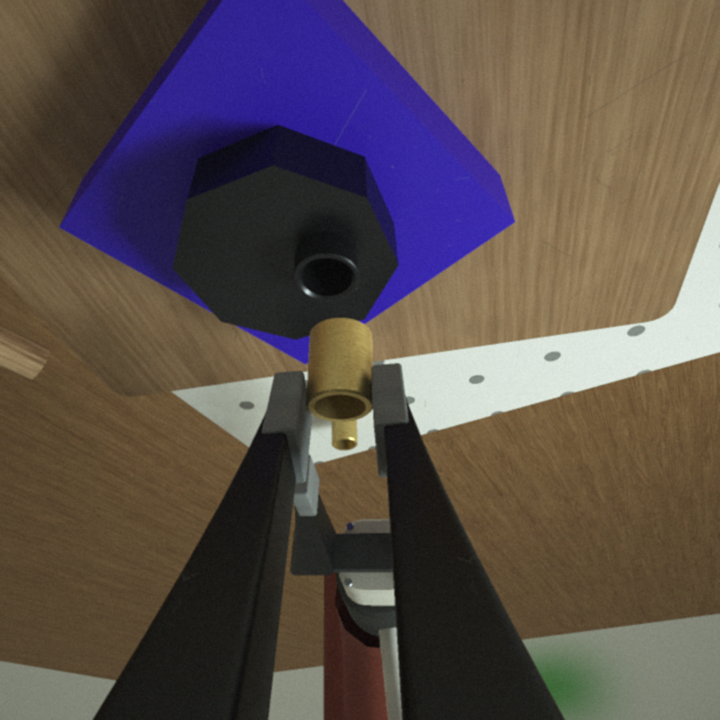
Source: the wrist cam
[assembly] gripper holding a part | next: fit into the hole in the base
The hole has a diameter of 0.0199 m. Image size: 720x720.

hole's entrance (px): (326, 279)
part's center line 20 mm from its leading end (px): (340, 392)
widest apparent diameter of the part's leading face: 62 px
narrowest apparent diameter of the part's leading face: 36 px
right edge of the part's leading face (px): (372, 337)
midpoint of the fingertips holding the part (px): (340, 394)
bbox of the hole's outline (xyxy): [300, 260, 352, 297]
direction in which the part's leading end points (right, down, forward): [-0.01, -0.84, 0.55]
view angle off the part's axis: 55 deg
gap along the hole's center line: 43.0 mm
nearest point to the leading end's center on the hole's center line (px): (325, 368)
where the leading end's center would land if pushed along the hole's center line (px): (340, 246)

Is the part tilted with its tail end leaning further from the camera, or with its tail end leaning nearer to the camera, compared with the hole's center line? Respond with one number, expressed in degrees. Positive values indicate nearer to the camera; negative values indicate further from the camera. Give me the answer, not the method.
-5

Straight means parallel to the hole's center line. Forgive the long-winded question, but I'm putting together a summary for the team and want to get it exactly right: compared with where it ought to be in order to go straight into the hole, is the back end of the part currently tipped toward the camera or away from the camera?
Away

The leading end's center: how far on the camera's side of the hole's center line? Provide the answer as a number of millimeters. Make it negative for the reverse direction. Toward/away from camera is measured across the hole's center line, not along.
+16.3
